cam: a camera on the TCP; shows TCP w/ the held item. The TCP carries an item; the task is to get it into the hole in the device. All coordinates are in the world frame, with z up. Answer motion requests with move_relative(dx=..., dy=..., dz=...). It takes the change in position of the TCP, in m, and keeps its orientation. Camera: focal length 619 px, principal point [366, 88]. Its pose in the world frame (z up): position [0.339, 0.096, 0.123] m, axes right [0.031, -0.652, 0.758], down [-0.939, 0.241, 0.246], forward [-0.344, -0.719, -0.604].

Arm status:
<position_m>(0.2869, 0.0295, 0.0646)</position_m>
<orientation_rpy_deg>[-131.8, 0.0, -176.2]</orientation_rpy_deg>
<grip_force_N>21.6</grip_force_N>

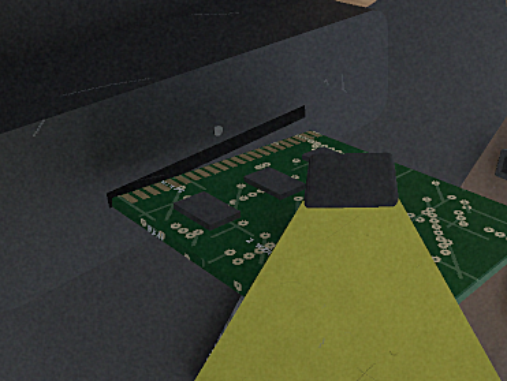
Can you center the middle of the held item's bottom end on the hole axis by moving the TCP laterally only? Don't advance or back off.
move_relative(dx=0.0006, dy=-0.0020, dz=0.0000)
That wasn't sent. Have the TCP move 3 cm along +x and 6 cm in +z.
move_relative(dx=0.0300, dy=0.0000, dz=0.0600)
